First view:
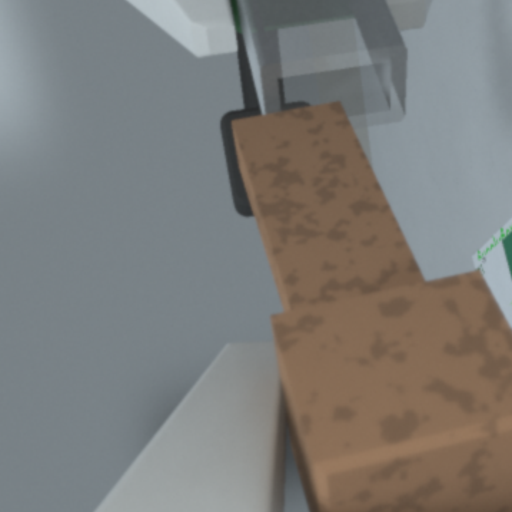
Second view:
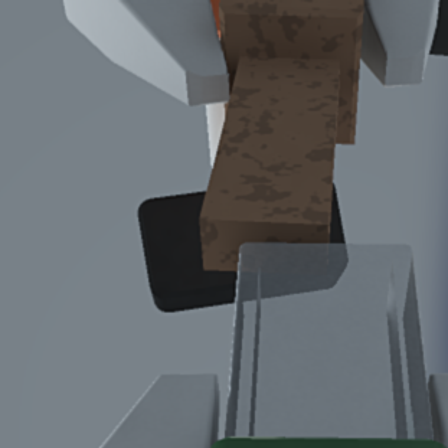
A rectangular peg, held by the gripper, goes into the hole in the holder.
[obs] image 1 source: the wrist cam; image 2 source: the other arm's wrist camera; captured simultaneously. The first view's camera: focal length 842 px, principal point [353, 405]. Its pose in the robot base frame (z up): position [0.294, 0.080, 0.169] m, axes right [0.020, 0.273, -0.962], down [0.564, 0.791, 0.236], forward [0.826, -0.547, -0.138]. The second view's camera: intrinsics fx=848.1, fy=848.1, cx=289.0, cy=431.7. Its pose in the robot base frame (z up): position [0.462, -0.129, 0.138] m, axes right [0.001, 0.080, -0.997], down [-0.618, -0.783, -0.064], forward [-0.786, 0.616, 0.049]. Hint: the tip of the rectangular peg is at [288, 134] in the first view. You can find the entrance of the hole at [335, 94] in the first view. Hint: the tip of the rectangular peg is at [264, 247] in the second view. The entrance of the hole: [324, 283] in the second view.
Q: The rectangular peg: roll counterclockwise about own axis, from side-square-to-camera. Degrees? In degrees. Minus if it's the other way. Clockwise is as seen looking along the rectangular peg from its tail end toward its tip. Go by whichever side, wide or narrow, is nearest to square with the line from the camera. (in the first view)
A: -13
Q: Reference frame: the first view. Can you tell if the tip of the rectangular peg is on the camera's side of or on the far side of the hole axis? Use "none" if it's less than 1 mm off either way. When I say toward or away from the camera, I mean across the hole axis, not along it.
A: Far side
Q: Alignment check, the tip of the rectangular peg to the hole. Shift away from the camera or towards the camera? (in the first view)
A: Towards
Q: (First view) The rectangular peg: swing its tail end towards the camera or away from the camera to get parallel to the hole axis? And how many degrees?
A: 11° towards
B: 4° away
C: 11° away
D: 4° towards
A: B
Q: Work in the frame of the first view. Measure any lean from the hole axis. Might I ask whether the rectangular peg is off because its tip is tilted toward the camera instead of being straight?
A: No
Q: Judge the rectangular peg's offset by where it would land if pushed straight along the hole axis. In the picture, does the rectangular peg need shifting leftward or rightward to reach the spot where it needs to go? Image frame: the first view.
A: It needs shifting rightward.
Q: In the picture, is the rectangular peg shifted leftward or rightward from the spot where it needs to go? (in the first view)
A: It's shifted leftward.
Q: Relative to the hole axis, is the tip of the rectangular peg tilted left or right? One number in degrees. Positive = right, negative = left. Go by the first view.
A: -4
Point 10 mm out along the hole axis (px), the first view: [348, 133]
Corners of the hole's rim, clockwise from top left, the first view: [277, 78], [391, 61], [390, 110], [282, 126]
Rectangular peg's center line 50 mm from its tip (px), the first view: [371, 348]
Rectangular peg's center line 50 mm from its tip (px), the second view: [289, 86]
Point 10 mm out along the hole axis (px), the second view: [324, 238]
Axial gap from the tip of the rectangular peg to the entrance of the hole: 2.7 mm
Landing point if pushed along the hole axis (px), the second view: [263, 260]
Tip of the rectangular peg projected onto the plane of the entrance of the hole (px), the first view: [286, 123]
